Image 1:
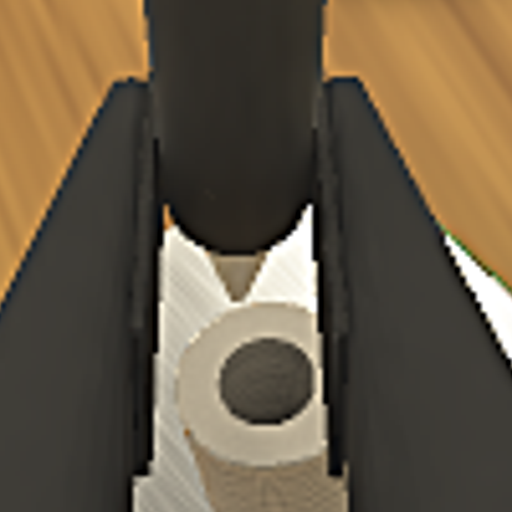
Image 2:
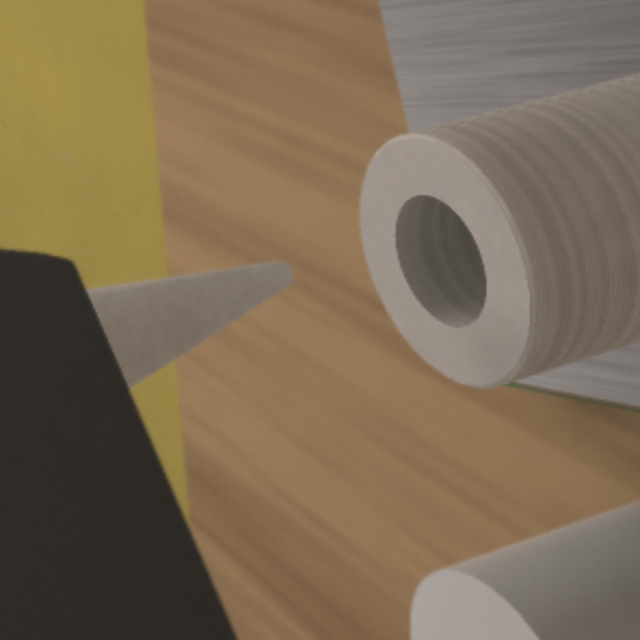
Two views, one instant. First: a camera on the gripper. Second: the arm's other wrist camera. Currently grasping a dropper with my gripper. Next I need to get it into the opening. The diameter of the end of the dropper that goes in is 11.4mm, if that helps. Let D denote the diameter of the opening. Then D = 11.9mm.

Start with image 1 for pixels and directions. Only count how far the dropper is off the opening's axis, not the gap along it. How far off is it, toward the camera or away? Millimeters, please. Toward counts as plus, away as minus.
-5.1 mm
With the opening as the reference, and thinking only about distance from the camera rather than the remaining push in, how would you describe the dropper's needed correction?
Closer to the camera
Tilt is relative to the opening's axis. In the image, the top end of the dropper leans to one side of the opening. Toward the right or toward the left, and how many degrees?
Toward the right, 5°
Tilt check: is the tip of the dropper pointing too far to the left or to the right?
left
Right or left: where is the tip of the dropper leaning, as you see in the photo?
left
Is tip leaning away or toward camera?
away
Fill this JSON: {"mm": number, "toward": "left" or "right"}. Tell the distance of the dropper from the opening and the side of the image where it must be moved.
{"mm": 0.7, "toward": "right"}
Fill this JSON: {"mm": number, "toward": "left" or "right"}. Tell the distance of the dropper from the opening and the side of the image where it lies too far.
{"mm": 0.7, "toward": "left"}
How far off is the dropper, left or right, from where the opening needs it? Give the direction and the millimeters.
0.7 mm left
